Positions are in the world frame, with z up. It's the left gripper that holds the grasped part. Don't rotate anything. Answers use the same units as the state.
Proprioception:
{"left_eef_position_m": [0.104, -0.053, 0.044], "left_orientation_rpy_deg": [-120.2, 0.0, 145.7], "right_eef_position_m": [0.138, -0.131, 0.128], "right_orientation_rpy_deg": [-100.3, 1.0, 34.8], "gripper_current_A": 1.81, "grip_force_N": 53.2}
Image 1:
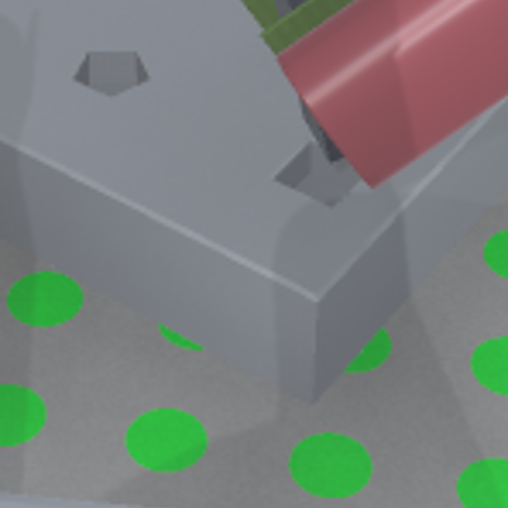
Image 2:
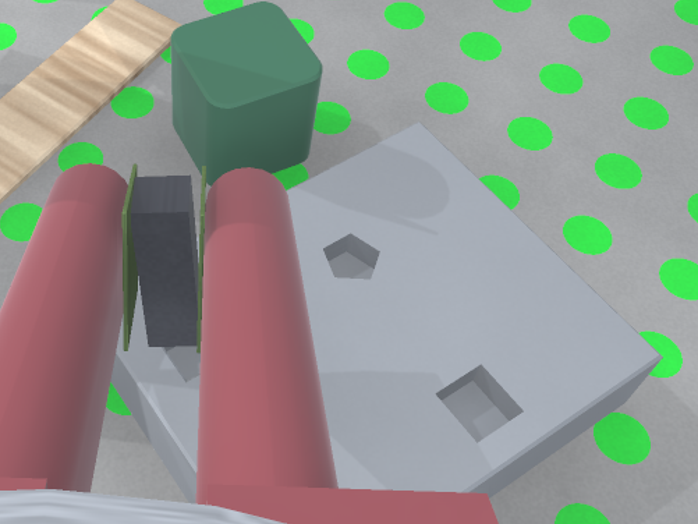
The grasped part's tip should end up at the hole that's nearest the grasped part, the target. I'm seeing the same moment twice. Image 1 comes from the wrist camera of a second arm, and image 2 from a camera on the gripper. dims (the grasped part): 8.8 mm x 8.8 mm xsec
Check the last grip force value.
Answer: 53.2 N

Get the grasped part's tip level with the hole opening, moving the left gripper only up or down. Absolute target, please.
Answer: [0.104, -0.053, 0.034]

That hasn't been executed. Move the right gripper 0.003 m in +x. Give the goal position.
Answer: [0.141, -0.131, 0.128]
